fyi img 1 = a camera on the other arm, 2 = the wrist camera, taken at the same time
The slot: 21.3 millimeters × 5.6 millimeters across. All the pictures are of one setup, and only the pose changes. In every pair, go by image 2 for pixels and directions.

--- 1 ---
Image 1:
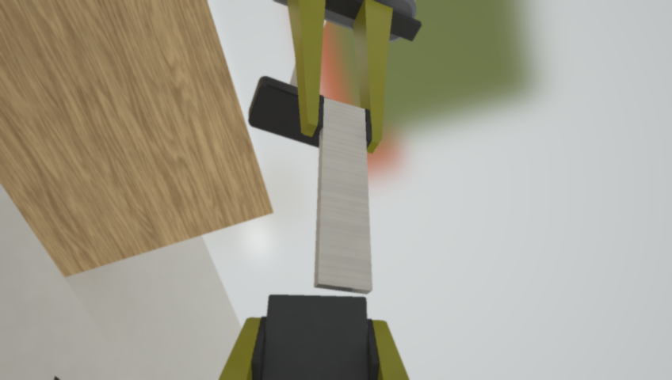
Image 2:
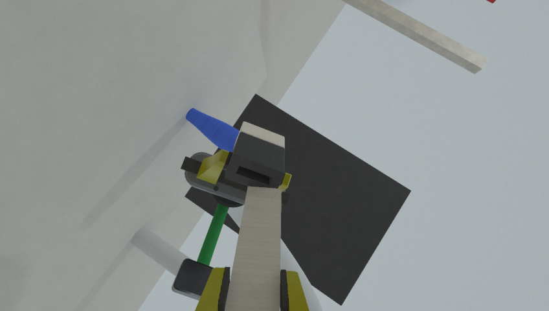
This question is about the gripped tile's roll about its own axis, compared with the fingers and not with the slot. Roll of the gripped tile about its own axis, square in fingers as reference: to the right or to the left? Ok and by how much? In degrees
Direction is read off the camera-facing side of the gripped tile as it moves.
0°
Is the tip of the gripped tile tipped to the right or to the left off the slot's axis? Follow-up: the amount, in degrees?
0°
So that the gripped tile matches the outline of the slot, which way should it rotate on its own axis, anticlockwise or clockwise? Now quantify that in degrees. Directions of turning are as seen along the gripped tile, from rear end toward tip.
Clockwise, 18°
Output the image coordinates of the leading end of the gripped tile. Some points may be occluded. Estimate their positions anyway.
(264, 190)

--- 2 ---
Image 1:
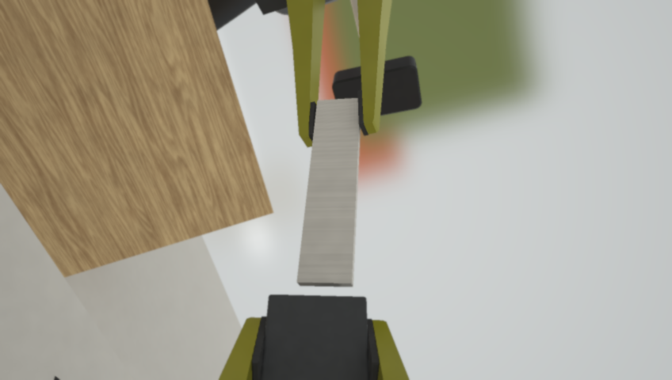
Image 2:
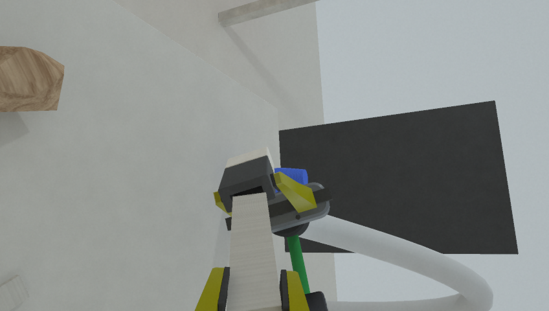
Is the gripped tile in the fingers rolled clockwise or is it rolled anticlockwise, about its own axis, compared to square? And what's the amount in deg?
Anticlockwise, 10°
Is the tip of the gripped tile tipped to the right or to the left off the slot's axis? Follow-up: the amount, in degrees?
Left, 4°
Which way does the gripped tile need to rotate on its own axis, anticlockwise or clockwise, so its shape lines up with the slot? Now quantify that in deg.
Anticlockwise, 12°
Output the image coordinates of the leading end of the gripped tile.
(249, 197)
